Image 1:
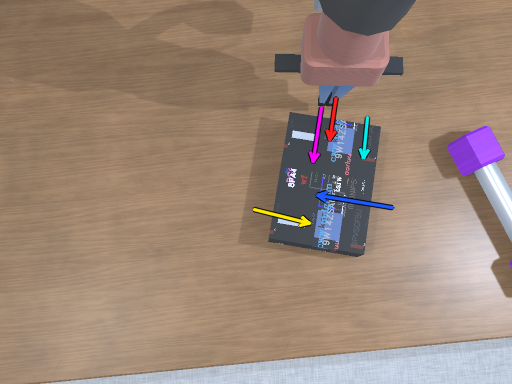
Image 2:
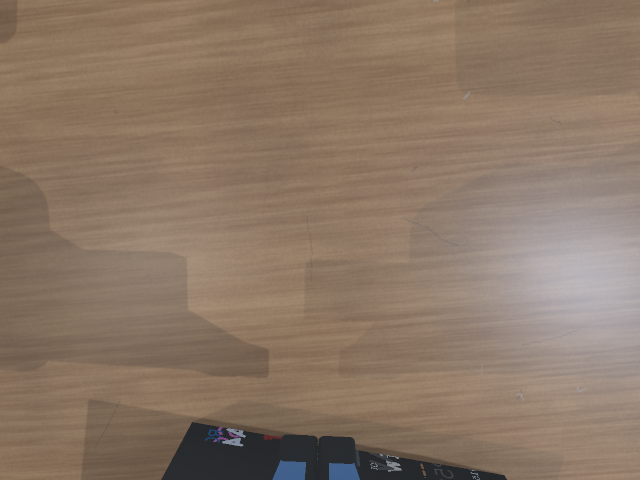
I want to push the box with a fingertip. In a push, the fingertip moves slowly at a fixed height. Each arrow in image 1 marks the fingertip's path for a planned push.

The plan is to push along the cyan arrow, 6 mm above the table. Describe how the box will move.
It slides, and turns clockwise by about 10° (seen from above).
